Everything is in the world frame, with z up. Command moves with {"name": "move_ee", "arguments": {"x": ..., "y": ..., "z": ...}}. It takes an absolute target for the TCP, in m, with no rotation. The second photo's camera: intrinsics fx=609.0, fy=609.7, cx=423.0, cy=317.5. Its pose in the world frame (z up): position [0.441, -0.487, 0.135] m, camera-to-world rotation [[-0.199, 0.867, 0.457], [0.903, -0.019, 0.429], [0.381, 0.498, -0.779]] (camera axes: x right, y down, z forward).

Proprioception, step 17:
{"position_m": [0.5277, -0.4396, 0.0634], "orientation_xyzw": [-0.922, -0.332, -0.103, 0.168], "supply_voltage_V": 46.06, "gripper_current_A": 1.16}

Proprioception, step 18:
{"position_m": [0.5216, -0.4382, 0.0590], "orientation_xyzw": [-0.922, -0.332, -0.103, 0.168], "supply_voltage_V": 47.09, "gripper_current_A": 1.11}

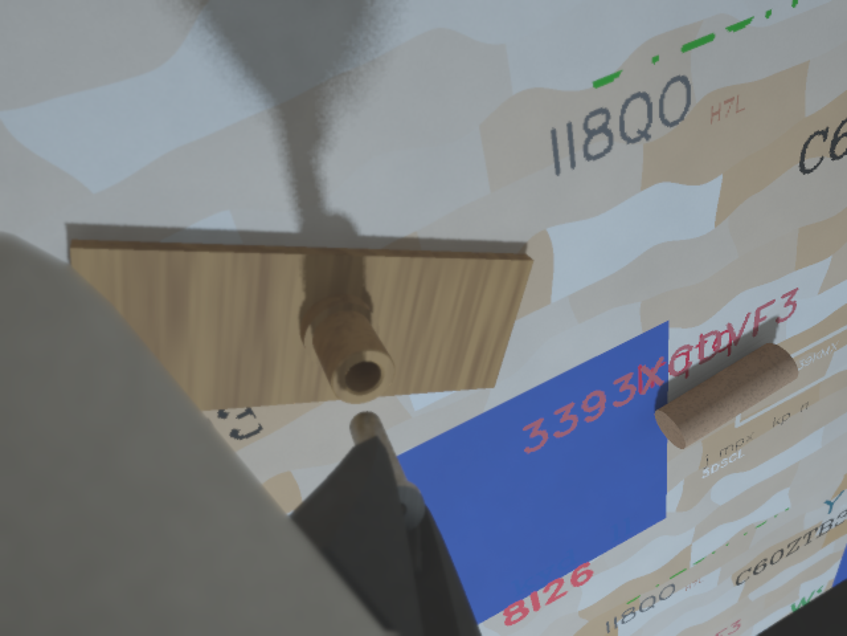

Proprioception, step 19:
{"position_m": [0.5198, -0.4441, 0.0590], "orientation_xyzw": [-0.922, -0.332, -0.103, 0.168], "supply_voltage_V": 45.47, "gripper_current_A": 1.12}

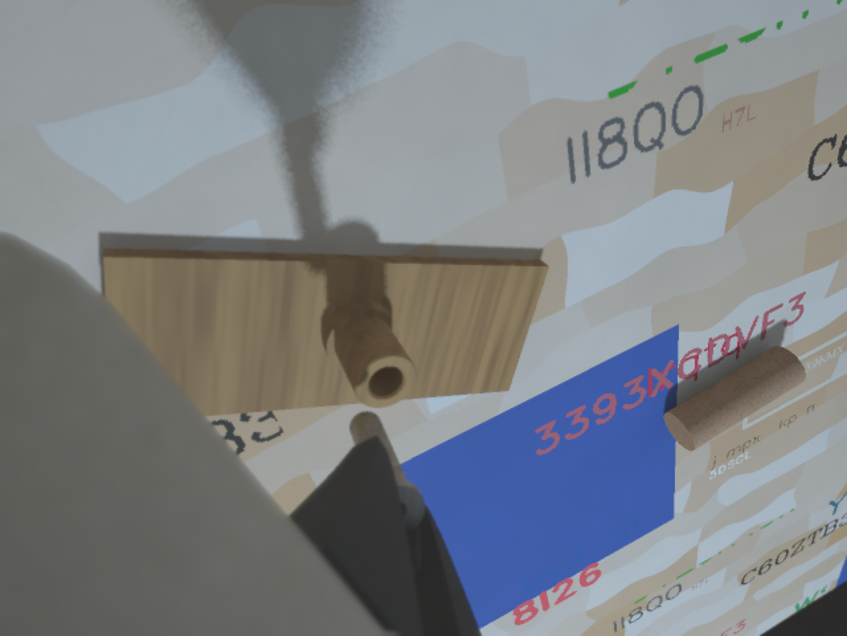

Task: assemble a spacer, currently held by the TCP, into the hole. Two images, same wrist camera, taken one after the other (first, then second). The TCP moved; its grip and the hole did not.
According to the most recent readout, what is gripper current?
1.12 A
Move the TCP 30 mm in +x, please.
{"name": "move_ee", "arguments": {"x": 0.5498, "y": -0.4441, "z": 0.0590}}
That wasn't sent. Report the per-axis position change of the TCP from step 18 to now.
[-0.0018, -0.0059, 0.0000]
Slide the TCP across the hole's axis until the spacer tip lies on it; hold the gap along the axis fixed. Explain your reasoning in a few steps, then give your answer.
Now at [0.5198, -0.4441, 0.0590]
Move by [-0.0052, 0.0072, 0.0000]
x: 0.5198 - 0.0052 = 0.5146
y: -0.4441 + 0.0072 = -0.4369
z: 0.0590 + 0.0000 = 0.0590
So: {"name": "move_ee", "arguments": {"x": 0.5146, "y": -0.4369, "z": 0.0590}}
